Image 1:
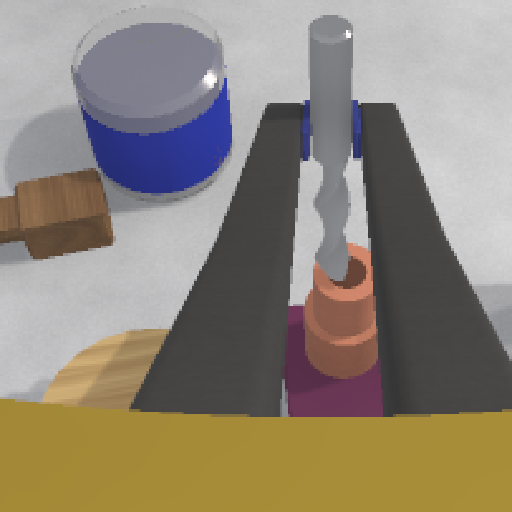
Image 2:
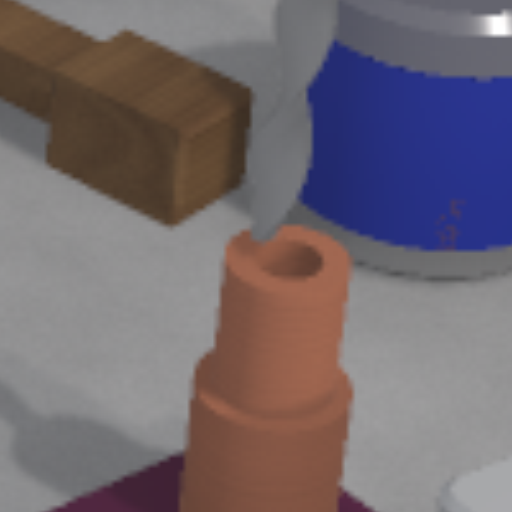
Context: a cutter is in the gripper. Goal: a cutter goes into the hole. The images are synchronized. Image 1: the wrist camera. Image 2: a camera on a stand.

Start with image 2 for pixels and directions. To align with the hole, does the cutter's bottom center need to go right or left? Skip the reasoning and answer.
right
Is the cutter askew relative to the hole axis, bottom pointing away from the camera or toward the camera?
toward
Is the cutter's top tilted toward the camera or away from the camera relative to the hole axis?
away
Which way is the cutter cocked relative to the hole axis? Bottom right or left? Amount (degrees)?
3 degrees left
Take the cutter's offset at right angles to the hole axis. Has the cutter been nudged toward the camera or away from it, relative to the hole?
Away from it
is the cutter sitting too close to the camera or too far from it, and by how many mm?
too far from the camera, 1.8 mm
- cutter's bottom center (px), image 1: (331, 270)
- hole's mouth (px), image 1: (347, 271)
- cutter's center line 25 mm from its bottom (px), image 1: (331, 191)
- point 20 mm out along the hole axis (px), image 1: (349, 219)
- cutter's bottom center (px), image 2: (265, 228)
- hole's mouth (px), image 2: (287, 259)
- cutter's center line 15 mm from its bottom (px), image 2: (287, 110)
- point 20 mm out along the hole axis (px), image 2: (306, 106)
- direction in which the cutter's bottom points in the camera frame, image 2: [-0.08, 0.88, 0.47]
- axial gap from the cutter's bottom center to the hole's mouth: 2.5 mm
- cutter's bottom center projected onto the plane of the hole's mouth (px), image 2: (263, 247)
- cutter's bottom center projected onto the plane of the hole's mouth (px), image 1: (331, 276)
